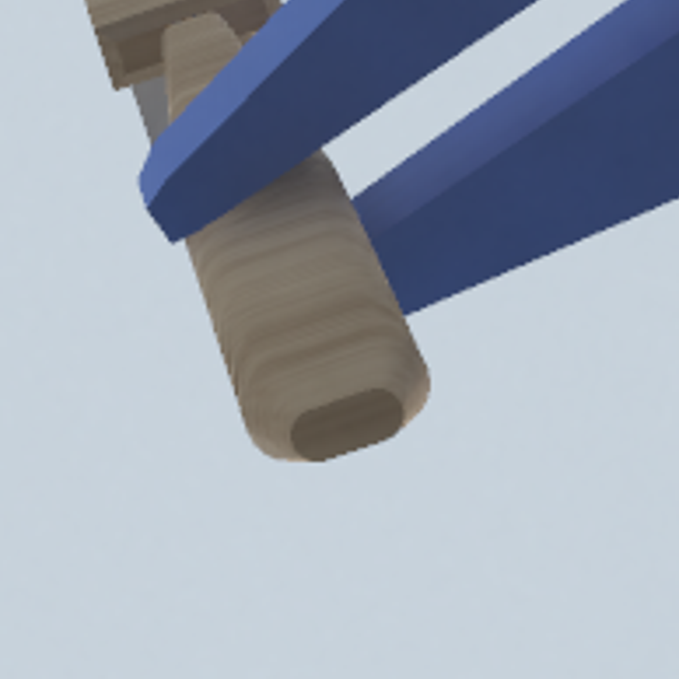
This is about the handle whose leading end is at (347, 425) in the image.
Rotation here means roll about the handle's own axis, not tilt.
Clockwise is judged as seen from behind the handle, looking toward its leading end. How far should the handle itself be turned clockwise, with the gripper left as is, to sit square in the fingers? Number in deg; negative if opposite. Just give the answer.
16.9
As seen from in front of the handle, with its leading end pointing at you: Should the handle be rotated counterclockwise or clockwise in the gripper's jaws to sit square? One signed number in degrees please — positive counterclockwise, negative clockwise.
16.9
